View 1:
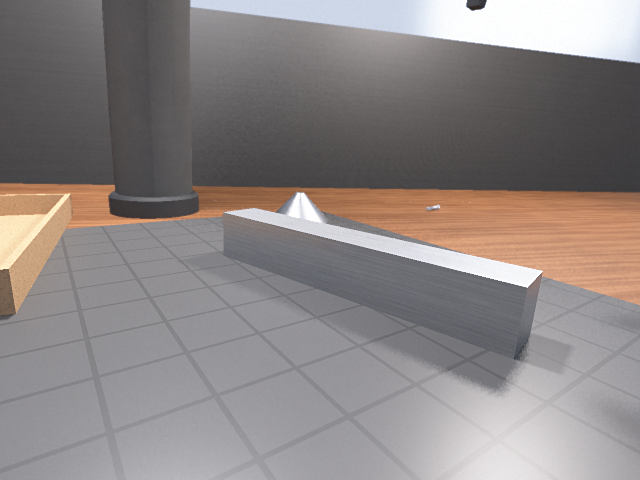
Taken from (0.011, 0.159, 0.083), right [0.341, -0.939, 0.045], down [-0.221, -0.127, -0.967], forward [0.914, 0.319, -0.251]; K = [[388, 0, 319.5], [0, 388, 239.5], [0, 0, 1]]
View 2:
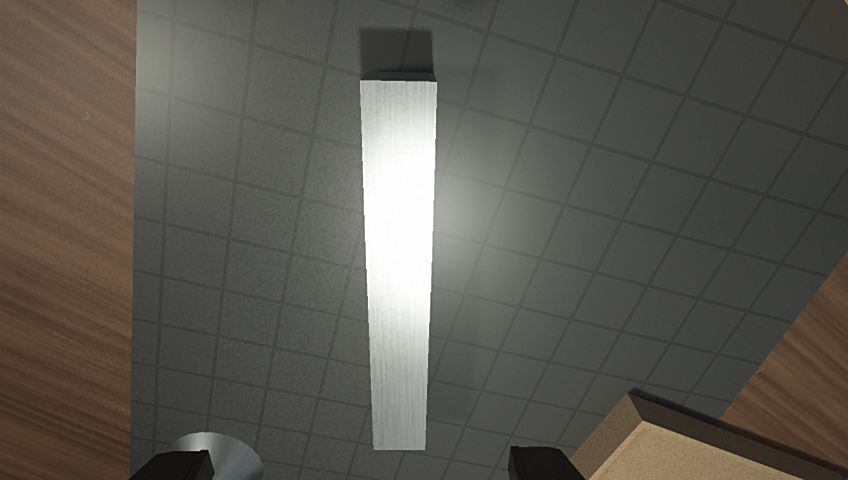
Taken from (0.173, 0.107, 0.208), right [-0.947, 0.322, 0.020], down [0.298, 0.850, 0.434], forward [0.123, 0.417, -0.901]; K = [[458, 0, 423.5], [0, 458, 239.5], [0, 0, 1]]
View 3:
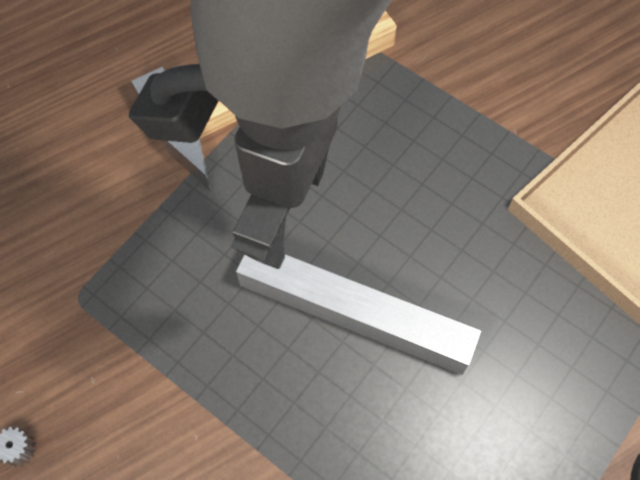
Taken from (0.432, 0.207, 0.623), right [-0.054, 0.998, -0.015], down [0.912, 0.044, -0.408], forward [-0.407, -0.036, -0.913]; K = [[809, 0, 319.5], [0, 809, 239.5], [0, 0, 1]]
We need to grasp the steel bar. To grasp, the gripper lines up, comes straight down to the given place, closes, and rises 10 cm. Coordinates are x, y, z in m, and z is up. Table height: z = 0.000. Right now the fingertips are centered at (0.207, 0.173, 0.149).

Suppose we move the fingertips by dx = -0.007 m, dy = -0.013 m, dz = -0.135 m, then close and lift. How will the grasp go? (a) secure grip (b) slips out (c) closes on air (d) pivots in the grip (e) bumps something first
d
